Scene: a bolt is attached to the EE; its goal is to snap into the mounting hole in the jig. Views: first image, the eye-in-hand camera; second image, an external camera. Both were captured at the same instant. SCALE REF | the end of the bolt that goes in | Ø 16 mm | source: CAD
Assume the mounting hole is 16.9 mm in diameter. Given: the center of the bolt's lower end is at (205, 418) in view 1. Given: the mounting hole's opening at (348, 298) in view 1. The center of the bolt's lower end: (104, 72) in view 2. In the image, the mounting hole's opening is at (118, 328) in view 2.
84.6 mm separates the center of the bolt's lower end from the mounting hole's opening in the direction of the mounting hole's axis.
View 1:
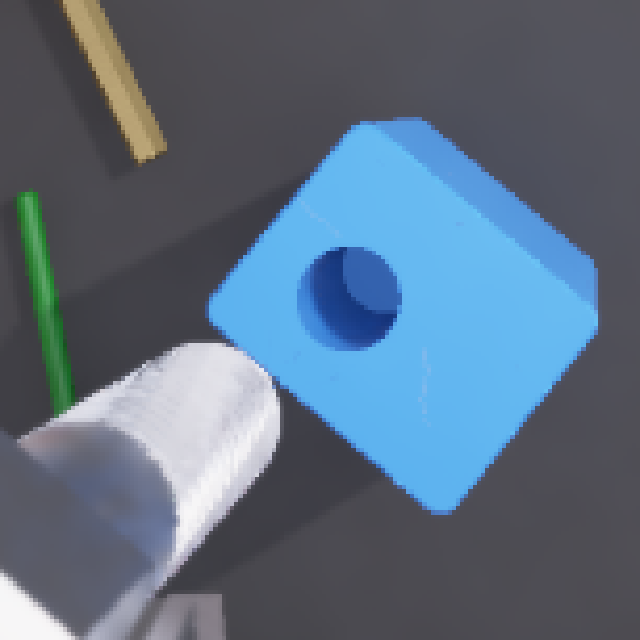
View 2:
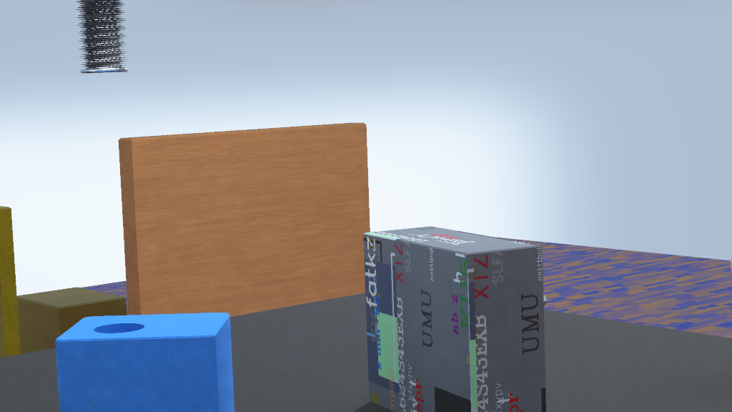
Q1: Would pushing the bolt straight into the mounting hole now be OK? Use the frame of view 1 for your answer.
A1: Yes. It's lined up and straight, so guide it straight in.

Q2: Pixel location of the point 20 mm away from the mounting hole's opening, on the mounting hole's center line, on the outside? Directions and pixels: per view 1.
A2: (325, 318)

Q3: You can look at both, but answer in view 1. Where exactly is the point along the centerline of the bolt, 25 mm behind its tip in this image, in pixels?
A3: (125, 485)

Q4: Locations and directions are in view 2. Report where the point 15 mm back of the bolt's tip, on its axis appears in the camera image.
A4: (101, 26)

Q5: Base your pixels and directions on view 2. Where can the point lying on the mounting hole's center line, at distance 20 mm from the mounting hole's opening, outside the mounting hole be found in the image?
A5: (115, 268)

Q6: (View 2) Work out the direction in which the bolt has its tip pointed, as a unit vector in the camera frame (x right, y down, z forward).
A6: [0.04, 0.99, 0.10]

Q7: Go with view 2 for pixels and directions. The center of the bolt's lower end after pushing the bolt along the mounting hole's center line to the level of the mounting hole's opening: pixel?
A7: (118, 328)

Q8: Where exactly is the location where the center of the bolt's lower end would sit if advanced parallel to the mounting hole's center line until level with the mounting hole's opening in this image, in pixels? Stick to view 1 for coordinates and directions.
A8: (348, 299)
